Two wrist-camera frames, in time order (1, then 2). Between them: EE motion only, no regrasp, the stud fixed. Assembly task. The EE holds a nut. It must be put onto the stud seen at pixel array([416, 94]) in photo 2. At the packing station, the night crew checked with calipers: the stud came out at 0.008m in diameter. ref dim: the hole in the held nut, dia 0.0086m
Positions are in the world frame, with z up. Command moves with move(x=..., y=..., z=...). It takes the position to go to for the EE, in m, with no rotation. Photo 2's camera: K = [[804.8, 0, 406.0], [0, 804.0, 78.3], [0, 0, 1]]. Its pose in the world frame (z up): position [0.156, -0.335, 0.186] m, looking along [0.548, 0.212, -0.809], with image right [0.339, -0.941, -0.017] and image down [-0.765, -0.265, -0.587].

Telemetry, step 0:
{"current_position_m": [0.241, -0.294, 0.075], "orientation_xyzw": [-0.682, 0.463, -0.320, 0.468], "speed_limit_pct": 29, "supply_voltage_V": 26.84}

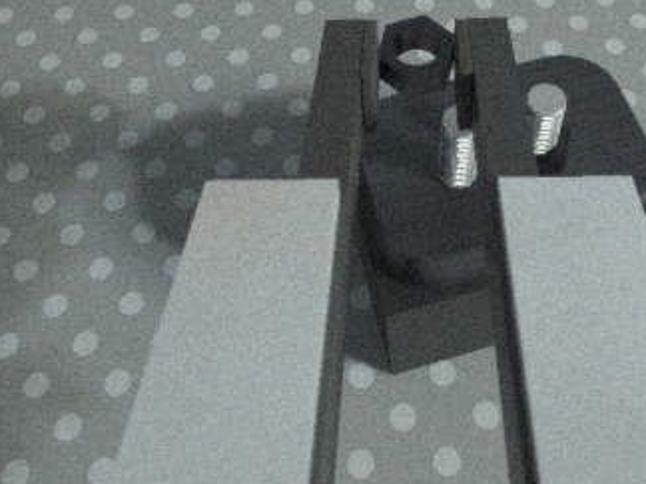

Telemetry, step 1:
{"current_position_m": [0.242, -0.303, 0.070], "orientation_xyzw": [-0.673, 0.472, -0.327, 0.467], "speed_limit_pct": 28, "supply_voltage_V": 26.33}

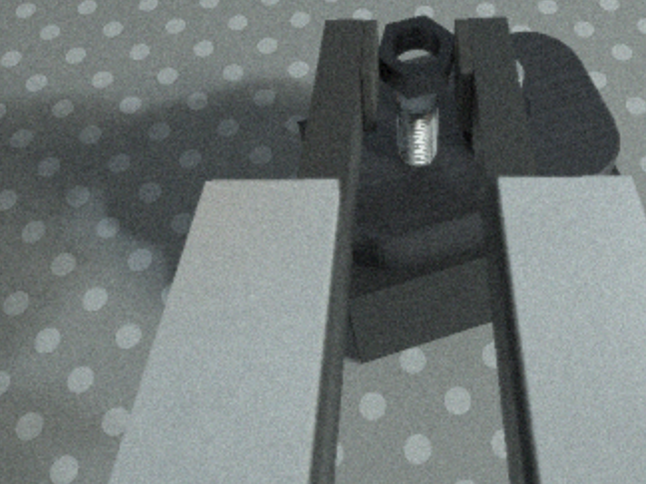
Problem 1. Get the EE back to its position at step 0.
move(x=0.241, y=-0.294, z=0.075)

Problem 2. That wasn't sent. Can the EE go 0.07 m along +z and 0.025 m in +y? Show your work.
Now at [0.242, -0.303, 0.070]
Move by [0.000, 0.025, 0.070]
x: 0.242 + 0.000 = 0.242
y: -0.303 + 0.025 = -0.278
z: 0.070 + 0.070 = 0.140
Answer: move(x=0.242, y=-0.278, z=0.140)

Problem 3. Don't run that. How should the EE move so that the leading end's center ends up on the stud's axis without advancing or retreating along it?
move(x=0.239, y=-0.304, z=0.070)
